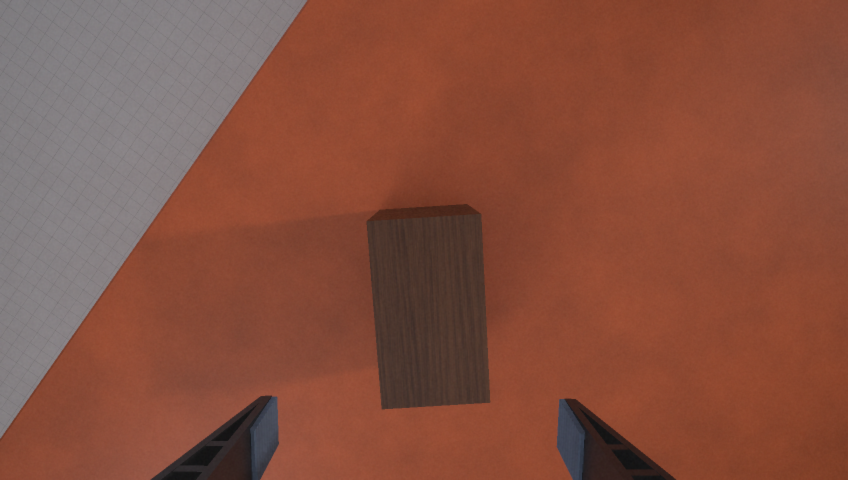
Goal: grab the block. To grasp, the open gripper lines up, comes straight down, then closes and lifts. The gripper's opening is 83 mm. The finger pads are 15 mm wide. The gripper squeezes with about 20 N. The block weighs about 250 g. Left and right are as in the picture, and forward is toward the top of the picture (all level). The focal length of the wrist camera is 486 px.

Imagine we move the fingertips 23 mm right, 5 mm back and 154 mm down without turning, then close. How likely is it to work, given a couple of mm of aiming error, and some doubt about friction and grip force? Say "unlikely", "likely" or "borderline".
unlikely
